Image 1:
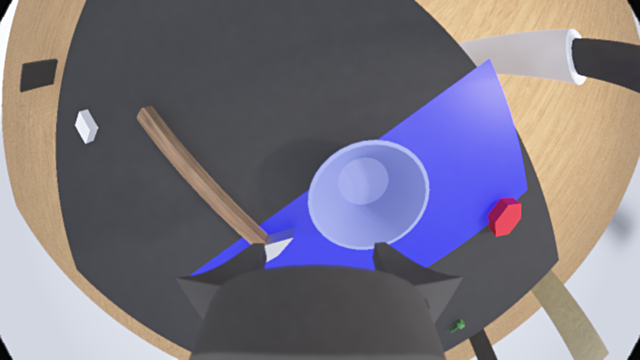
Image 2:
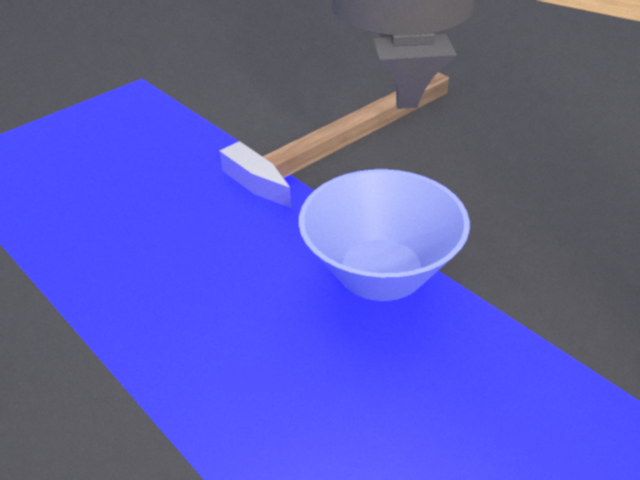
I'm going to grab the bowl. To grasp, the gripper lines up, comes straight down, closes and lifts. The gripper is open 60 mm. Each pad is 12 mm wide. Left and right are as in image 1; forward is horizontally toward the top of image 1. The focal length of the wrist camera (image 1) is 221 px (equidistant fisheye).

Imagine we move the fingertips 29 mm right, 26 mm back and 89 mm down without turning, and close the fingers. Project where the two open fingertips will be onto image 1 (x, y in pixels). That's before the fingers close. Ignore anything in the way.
(318, 207) and (380, 206)

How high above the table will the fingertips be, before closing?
32 mm

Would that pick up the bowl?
No

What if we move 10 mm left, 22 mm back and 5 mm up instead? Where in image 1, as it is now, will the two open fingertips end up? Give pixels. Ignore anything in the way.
(254, 280) and (353, 282)

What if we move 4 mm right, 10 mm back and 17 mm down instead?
(279, 243) and (372, 242)

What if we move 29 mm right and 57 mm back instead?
(318, 307) and (399, 302)

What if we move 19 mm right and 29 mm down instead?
(303, 222) and (392, 219)

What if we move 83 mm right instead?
(410, 248) and (486, 237)

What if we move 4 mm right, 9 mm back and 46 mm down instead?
(284, 218) and (364, 217)

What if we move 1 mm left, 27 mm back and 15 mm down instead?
(274, 264) and (362, 263)
